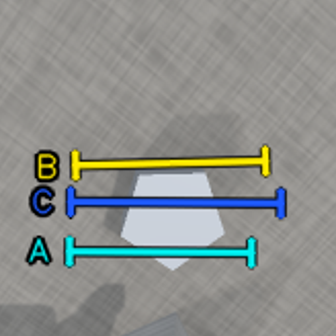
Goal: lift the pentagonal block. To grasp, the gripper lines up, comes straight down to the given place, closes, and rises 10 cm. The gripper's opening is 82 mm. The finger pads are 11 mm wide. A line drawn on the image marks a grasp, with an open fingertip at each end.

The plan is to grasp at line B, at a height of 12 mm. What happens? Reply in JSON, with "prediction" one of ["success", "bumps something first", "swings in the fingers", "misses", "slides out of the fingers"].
{"prediction": "success"}
